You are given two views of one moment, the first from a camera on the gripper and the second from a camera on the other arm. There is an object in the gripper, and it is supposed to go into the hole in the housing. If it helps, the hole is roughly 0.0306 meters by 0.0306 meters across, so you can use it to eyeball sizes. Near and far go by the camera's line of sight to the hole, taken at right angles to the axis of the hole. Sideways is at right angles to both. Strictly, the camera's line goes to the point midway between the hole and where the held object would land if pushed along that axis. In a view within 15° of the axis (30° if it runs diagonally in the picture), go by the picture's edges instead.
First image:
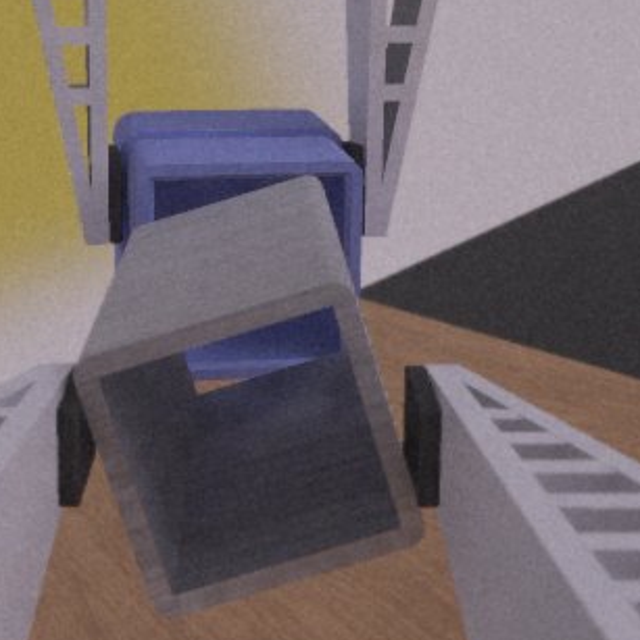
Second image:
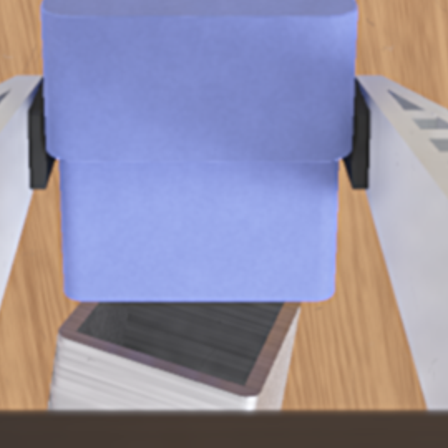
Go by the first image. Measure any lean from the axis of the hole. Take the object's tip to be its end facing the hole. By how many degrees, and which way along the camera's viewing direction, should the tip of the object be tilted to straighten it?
6.9° toward the camera

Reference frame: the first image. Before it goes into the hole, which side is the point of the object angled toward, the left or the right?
It's angled toward the right.

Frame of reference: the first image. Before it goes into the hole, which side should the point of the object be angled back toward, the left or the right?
It should be angled back toward the left.

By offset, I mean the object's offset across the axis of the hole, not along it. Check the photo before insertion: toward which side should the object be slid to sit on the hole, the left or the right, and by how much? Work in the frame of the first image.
The right, 1 mm

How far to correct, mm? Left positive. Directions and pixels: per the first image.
-1 mm

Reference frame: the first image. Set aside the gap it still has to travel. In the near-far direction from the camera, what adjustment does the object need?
Move it farther from the camera.

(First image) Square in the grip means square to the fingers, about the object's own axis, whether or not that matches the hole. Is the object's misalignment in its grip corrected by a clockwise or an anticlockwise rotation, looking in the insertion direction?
Clockwise

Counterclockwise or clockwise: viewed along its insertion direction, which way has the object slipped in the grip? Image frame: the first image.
It has slipped counterclockwise in the grip.

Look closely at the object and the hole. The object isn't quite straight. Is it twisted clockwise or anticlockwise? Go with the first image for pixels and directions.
anticlockwise

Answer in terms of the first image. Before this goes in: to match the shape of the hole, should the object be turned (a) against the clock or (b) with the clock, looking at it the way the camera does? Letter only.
b

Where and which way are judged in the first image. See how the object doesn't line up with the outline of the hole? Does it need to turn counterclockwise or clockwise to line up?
clockwise
